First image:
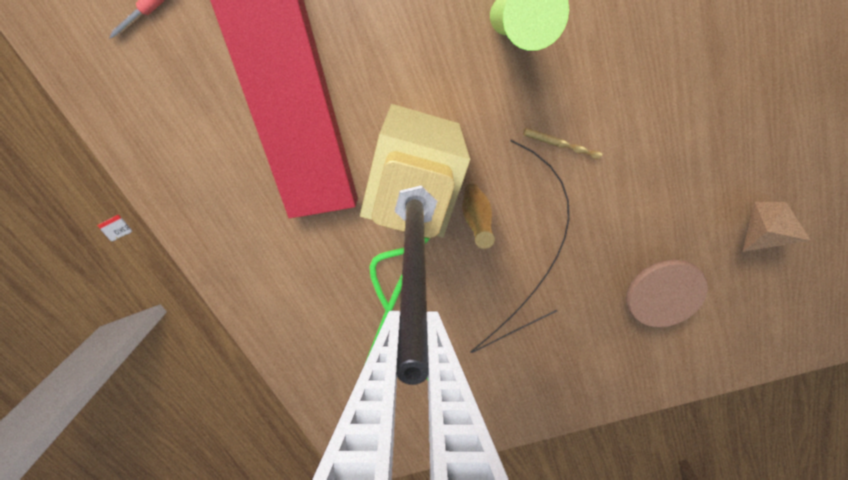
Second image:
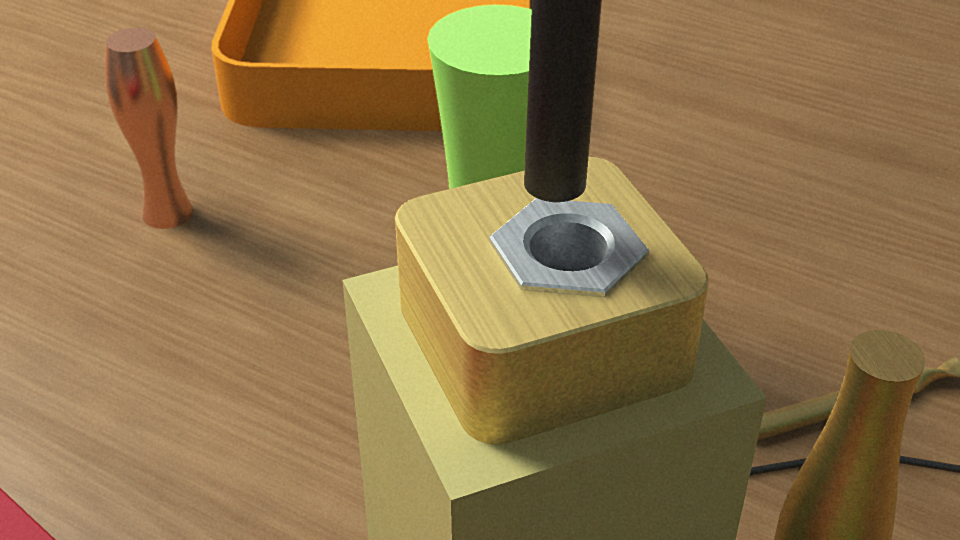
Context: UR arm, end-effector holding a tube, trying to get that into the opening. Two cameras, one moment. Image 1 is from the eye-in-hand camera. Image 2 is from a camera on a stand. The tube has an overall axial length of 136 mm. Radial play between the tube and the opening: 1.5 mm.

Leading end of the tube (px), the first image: (414, 207)
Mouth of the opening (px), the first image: (415, 206)
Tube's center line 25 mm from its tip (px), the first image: (414, 225)
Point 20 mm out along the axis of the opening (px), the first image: (415, 220)
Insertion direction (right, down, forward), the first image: [0.00, -0.45, 0.89]
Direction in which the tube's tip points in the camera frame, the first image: [-0.01, -0.45, 0.89]
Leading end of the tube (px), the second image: (554, 183)
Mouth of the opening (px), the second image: (568, 241)
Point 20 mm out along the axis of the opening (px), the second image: (574, 145)
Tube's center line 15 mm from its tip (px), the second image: (559, 107)
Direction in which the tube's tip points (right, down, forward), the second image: [-0.01, 0.77, 0.64]
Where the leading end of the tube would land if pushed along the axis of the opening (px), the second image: (552, 230)
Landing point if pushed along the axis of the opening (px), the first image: (415, 200)
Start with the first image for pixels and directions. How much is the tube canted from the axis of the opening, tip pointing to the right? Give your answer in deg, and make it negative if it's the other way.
-1
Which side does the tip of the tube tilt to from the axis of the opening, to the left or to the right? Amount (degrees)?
1° left
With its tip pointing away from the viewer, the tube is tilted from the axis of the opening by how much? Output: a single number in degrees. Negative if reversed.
0
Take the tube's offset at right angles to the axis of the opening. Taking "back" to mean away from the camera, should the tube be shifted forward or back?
back
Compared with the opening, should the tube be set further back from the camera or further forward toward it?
Further back
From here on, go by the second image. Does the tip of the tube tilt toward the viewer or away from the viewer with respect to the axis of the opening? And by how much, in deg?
1° toward
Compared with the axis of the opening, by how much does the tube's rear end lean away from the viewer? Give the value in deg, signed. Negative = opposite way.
1
